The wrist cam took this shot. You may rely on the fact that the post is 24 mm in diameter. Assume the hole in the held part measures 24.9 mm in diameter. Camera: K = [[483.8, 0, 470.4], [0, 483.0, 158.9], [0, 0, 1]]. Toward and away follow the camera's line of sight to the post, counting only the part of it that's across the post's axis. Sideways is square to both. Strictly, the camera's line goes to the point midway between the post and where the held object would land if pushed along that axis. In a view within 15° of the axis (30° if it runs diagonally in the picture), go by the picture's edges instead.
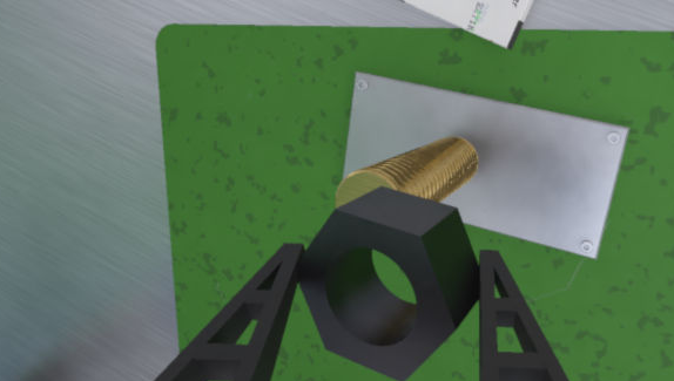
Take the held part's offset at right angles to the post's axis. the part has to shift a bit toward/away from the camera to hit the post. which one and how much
away, 9.2 mm

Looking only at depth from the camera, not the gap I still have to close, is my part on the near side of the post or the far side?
It's on the near side.

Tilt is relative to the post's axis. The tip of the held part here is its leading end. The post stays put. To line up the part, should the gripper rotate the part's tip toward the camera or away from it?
Rotate the tip 7° away from the camera.

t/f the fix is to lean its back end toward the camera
true

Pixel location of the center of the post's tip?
[367, 207]

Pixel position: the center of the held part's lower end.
[411, 261]

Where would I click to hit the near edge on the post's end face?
[393, 188]

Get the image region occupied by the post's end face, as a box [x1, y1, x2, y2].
[335, 172, 400, 241]

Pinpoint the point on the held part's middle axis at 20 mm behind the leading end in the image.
[370, 296]

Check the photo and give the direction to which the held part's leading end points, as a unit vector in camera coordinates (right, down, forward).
[0.37, -0.22, 0.90]

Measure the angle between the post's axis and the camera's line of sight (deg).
32°

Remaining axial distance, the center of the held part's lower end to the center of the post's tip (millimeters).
12.3 mm

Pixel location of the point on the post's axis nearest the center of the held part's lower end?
[346, 219]

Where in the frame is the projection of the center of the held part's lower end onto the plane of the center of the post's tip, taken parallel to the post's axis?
[427, 246]
